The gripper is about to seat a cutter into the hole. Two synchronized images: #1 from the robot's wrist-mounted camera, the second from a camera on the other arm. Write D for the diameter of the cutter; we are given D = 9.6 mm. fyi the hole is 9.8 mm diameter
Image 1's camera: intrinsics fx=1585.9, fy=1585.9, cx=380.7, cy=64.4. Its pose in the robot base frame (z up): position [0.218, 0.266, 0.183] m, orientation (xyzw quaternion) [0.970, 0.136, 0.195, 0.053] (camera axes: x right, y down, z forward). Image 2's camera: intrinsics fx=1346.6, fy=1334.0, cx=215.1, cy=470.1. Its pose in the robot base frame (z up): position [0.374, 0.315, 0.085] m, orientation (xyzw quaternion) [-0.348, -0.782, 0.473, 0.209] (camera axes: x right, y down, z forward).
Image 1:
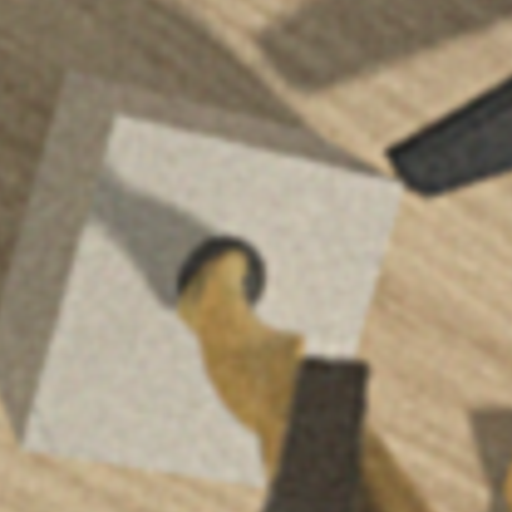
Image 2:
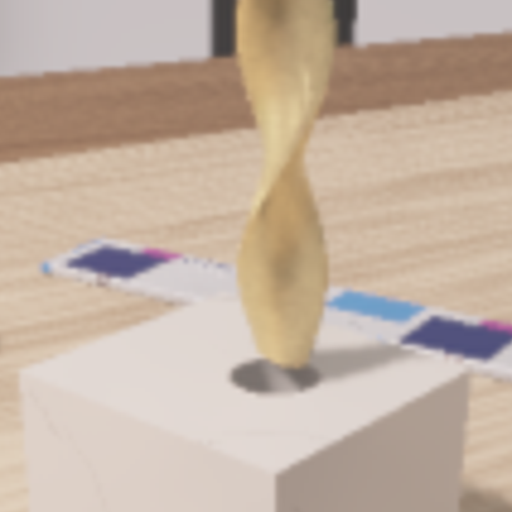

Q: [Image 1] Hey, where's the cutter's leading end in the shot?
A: (211, 287)

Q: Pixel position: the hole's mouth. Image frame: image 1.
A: (222, 280)

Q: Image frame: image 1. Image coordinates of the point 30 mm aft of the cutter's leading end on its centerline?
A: (283, 400)

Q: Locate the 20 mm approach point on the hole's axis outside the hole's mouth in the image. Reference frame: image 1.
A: (280, 340)

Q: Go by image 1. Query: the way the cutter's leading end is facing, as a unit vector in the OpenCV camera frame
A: [-0.31, -0.19, 0.93]

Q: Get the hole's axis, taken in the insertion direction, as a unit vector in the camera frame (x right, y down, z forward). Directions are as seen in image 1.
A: [-0.36, -0.16, 0.92]

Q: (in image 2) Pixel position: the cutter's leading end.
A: (281, 353)

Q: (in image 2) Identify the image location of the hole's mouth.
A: (274, 376)

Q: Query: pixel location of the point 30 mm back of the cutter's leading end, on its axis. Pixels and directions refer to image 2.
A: (284, 61)

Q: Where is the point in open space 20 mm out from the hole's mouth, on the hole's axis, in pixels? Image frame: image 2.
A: (278, 191)

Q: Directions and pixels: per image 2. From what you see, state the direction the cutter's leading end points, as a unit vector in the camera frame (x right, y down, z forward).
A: [0.01, 0.91, 0.40]

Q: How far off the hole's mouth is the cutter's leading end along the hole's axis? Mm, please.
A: 1.9 mm

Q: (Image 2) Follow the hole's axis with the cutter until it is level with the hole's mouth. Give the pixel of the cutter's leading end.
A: (281, 370)

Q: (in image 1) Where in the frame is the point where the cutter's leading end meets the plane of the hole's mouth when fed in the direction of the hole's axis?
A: (206, 282)

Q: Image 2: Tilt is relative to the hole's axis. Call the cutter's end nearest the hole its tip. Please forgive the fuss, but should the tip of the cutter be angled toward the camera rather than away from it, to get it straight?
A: No

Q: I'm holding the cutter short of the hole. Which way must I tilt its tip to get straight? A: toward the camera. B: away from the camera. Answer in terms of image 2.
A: B

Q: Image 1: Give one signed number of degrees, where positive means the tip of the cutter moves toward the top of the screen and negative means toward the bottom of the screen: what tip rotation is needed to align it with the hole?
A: -1.9
